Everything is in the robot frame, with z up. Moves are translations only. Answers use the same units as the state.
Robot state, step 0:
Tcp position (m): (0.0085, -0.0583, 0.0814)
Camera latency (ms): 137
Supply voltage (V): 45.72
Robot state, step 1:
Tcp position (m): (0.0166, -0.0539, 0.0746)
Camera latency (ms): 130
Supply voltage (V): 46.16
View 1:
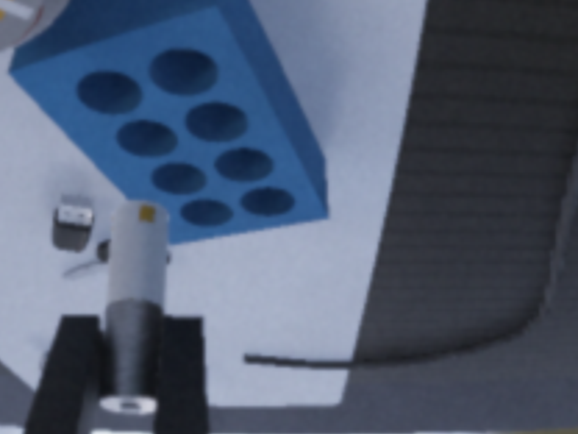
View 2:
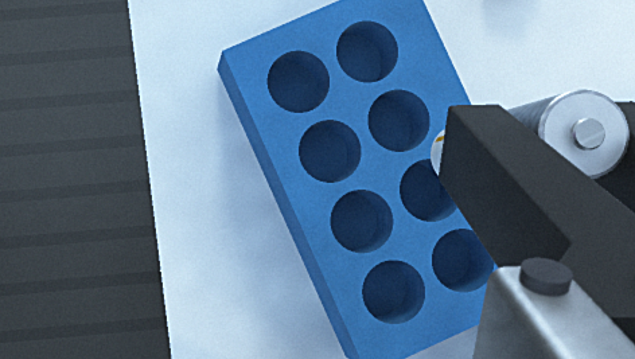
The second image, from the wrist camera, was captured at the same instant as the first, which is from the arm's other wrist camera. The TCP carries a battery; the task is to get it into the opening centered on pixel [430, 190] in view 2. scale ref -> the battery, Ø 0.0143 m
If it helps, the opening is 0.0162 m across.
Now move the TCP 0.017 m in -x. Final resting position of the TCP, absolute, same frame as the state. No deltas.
(-0.0004, -0.0539, 0.0746)
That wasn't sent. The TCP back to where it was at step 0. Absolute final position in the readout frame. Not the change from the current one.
(0.0085, -0.0583, 0.0814)
